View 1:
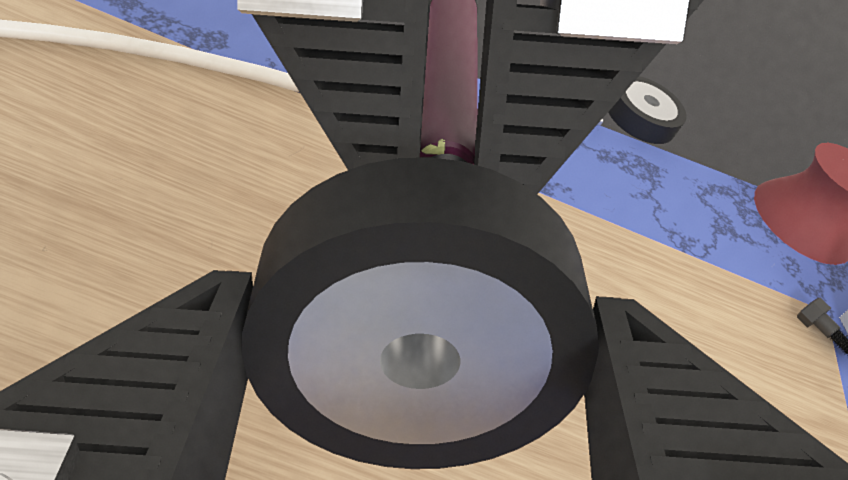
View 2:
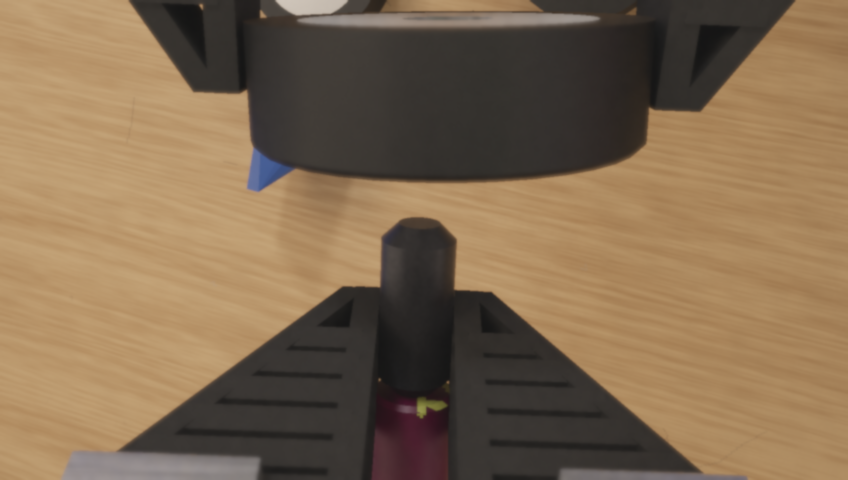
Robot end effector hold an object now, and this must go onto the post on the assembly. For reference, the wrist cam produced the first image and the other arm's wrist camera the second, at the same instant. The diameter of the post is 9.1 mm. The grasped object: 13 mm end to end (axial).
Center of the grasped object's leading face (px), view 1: [420, 289]
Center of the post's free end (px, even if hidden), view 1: [442, 254]
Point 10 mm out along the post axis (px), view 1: [440, 301]
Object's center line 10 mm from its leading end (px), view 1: [420, 343]
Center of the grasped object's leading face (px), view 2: [447, 139]
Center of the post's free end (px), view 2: [419, 222]
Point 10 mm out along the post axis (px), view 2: [422, 139]
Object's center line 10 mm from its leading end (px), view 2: [447, 48]
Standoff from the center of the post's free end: 10.5 mm
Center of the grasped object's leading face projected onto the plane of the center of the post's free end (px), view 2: [443, 229]
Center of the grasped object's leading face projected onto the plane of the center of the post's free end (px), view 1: [424, 240]

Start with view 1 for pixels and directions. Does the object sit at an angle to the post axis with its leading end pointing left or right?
Left

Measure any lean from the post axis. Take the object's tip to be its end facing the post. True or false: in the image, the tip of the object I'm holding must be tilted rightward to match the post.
True

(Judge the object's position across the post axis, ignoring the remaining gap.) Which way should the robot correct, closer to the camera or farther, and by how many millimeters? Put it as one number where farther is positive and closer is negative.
+2.5 mm

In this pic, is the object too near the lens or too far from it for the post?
Too near

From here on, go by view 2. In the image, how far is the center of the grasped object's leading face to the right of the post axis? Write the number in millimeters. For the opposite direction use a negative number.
2.8

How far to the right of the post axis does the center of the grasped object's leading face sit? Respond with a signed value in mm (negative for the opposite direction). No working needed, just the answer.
2.8
